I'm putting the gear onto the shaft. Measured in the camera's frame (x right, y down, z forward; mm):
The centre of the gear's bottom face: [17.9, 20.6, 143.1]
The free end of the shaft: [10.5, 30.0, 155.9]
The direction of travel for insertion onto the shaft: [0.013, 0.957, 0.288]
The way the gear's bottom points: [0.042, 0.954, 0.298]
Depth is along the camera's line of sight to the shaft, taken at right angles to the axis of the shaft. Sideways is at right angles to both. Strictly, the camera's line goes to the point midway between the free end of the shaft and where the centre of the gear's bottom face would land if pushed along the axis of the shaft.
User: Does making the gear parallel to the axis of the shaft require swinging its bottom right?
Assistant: No
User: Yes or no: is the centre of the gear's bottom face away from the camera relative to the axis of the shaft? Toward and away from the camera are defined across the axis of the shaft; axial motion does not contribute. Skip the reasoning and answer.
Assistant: No
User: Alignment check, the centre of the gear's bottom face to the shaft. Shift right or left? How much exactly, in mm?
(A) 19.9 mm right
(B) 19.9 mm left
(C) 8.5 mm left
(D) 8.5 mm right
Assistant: C
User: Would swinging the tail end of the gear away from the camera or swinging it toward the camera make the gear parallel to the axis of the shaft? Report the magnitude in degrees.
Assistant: Away, 1°
